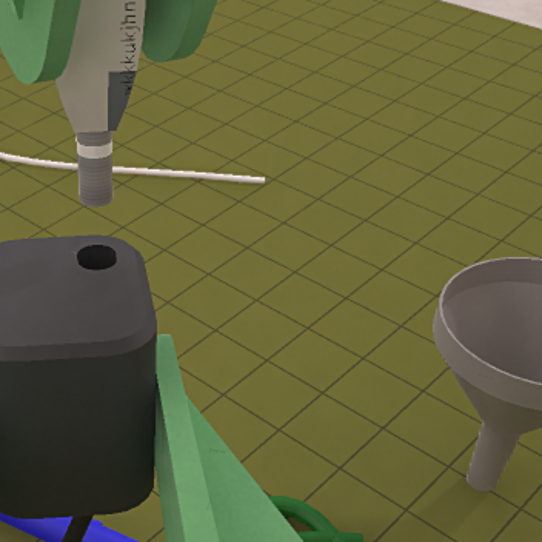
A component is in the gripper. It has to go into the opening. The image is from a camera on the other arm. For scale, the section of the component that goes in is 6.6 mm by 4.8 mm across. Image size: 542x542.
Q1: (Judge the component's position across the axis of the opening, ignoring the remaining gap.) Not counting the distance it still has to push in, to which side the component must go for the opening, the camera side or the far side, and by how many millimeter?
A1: To the camera side, 3.5 mm.
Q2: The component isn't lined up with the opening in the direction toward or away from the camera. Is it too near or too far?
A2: Too far
